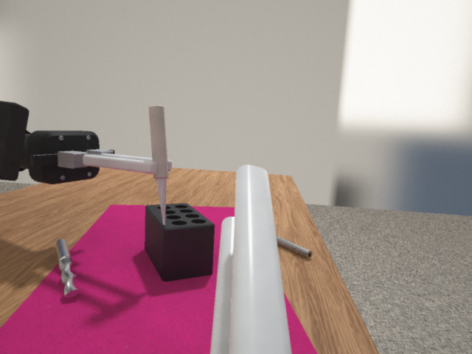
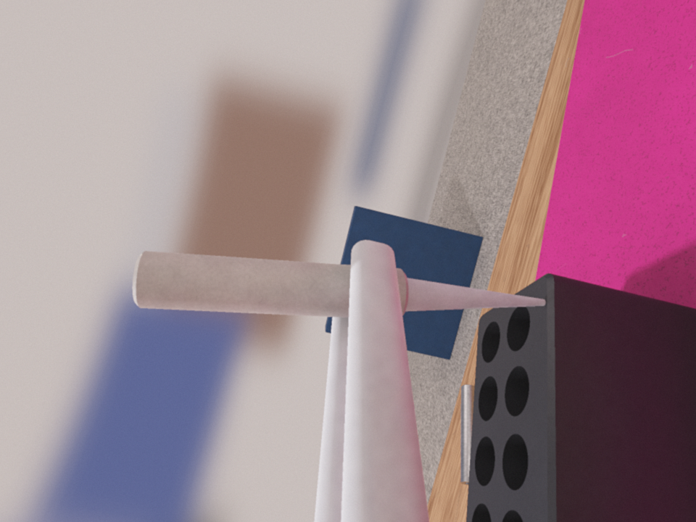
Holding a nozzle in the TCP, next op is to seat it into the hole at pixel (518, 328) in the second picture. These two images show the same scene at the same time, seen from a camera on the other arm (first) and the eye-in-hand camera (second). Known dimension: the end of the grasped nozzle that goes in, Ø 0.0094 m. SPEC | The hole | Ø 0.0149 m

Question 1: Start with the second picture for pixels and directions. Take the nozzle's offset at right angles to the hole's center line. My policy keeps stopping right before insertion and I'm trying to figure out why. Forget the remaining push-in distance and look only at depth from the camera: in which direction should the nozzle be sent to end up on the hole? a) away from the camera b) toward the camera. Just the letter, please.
a
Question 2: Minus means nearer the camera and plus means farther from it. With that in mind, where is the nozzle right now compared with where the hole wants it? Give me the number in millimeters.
-12.9 mm
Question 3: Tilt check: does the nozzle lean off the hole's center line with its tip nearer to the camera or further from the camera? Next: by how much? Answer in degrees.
Further, 7°
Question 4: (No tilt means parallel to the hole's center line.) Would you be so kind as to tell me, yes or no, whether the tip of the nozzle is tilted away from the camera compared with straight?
Yes
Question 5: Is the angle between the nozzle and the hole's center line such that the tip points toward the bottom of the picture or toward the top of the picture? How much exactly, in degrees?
Up, 9°
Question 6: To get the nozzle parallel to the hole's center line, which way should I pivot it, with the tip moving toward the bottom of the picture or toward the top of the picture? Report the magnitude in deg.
Down, 9°
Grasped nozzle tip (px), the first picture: (164, 224)
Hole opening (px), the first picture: (179, 222)
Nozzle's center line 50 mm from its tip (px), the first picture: (160, 171)
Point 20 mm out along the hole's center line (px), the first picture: (179, 202)
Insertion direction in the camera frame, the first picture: [-0.05, 0.99, 0.16]
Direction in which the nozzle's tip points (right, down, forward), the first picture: [0.07, 1.00, 0.00]
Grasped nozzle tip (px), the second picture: (543, 302)
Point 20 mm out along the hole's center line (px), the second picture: (458, 314)
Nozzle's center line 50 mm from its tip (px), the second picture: (378, 292)
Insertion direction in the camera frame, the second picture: [0.97, 0.23, 0.08]
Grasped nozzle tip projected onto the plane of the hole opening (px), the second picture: (544, 302)
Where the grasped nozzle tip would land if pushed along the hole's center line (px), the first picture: (164, 225)
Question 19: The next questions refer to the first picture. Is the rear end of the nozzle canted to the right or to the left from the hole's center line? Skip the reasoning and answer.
Left
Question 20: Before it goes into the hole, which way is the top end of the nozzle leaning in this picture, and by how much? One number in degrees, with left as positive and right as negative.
5°
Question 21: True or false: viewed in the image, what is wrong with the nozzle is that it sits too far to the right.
False
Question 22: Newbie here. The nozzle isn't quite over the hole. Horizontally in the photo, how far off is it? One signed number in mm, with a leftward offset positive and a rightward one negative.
+13.9 mm
